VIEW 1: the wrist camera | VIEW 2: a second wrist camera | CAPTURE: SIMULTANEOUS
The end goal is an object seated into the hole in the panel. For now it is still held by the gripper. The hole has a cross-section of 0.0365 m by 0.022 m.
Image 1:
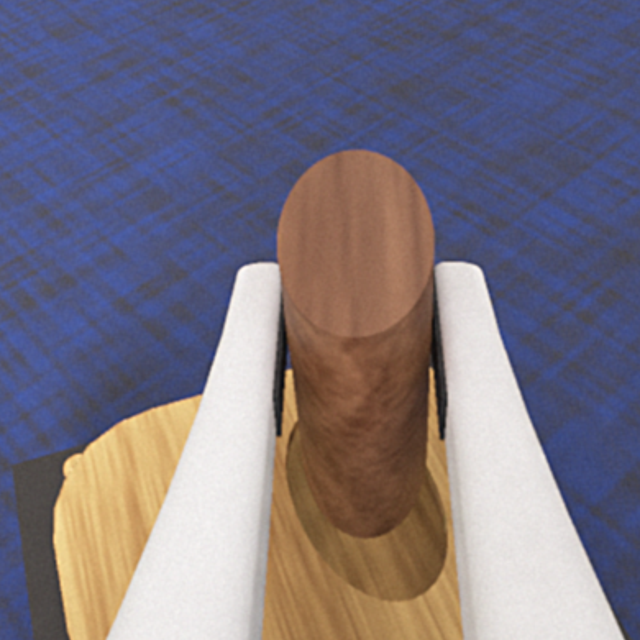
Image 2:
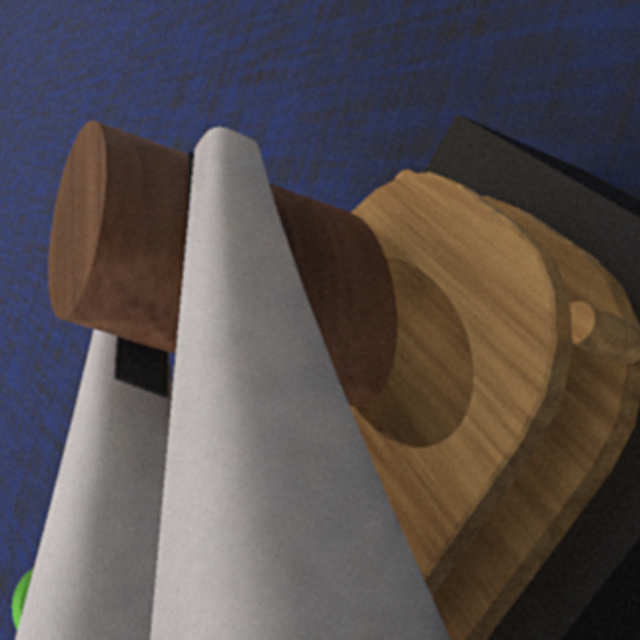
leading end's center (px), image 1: (363, 438)
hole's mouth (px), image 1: (363, 491)
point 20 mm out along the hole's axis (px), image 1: (363, 411)
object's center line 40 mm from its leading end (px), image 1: (355, 248)
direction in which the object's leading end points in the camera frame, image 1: [0.12, 0.74, 0.67]
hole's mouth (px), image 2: (392, 344)
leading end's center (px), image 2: (347, 302)
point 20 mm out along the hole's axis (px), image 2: (272, 301)
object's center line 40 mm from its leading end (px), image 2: (93, 218)
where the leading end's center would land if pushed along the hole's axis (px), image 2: (384, 316)
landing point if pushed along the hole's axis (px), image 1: (363, 463)

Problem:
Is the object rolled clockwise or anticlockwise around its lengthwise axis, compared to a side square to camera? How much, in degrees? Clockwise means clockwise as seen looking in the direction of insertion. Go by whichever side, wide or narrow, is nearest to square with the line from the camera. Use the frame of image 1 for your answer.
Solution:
clockwise, 1.5°

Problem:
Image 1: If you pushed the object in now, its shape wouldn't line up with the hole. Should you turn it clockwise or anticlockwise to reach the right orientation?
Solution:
Turn it anticlockwise.

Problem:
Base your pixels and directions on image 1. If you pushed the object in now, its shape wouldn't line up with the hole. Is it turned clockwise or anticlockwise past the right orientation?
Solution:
It's turned clockwise past it.

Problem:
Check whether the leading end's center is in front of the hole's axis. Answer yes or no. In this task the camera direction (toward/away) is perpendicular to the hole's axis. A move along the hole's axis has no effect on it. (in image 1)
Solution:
no

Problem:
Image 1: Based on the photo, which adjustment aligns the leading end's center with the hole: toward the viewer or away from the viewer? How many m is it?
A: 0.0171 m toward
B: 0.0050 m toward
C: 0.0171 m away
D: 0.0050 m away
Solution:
B

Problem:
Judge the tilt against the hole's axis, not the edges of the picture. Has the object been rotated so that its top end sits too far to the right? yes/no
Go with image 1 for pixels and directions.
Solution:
no

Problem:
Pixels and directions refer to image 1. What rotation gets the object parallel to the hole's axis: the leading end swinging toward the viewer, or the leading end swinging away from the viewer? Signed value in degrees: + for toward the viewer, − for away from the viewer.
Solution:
0.5

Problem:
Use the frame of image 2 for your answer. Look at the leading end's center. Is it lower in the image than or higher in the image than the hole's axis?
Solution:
higher
